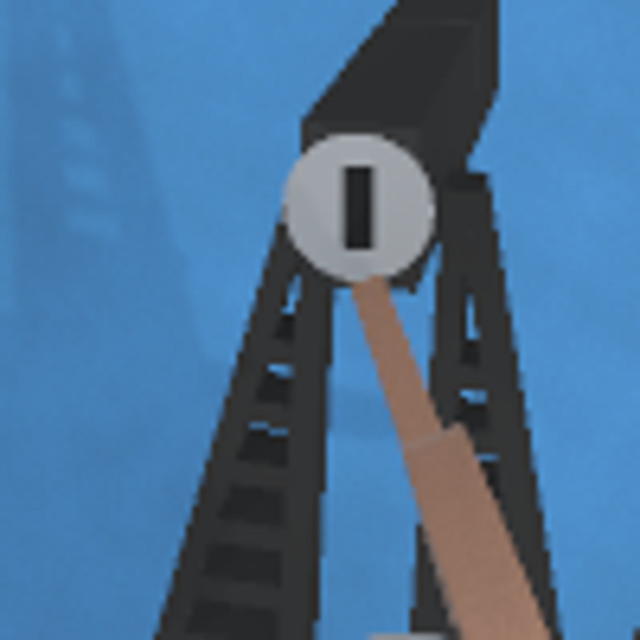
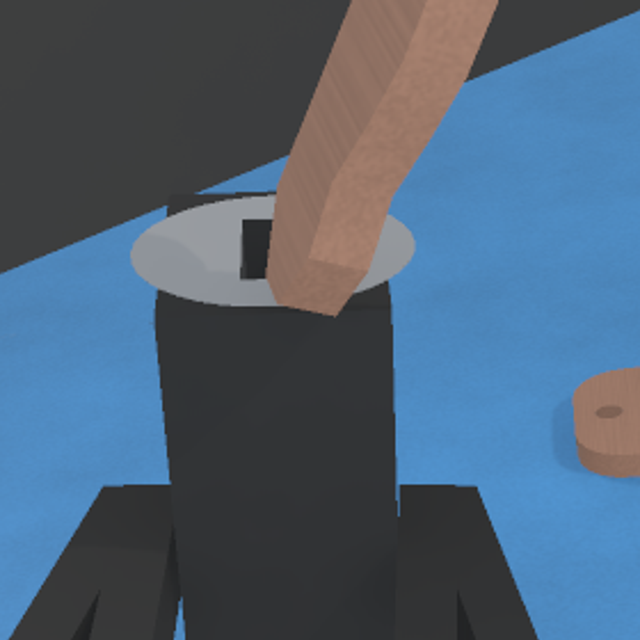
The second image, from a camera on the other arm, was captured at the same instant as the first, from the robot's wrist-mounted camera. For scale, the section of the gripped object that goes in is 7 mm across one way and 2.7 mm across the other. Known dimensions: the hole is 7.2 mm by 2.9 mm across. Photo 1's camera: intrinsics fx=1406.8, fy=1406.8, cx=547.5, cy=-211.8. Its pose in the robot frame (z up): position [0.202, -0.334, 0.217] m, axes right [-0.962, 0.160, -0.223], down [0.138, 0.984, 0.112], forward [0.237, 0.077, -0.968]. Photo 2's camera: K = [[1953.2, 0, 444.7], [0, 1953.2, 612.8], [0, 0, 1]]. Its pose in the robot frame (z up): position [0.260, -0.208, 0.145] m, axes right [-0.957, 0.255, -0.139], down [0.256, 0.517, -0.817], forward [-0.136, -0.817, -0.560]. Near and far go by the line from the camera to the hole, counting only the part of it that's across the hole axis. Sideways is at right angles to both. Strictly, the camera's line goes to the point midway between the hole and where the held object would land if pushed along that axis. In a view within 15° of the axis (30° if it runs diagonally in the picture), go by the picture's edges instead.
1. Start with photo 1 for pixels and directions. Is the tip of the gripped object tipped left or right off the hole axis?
left
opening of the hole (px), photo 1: x=358, y=207
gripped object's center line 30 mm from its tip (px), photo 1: x=456, y=540
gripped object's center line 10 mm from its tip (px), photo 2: x=389, y=88
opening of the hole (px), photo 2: x=273, y=248
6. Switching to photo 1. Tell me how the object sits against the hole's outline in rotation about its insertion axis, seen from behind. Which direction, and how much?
Counterclockwise, 14.7 degrees
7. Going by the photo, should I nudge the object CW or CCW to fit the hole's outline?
Nudge it 14.7° CW.
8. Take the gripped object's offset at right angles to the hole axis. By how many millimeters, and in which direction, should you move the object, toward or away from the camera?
6.1 mm toward the camera
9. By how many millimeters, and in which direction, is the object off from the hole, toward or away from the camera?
6.1 mm away from the camera
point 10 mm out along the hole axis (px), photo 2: x=260, y=30
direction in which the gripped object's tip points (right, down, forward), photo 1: [-0.31, -0.19, 0.93]
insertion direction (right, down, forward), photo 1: [0.09, -0.10, 0.99]
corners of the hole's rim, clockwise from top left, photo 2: x=242, y=220, x=304, y=217, x=306, y=278, x=240, y=281
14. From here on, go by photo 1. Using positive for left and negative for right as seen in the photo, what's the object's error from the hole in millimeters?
-4.3 mm
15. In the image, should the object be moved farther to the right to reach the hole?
No
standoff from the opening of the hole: 0.8 mm
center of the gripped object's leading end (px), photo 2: x=300, y=296
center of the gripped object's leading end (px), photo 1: x=369, y=295
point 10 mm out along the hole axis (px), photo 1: x=329, y=258
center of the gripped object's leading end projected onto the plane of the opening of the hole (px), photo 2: x=301, y=313
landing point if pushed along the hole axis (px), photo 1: x=371, y=291
